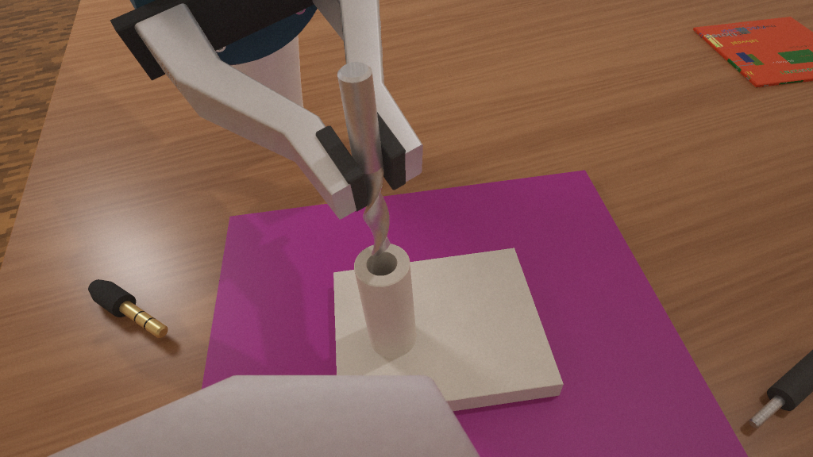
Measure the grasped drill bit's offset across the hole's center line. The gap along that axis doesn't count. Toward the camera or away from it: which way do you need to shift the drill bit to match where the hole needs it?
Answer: Toward

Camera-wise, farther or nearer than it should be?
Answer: Farther

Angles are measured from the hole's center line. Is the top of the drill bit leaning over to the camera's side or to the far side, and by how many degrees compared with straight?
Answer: To the camera's side, 2 degrees.
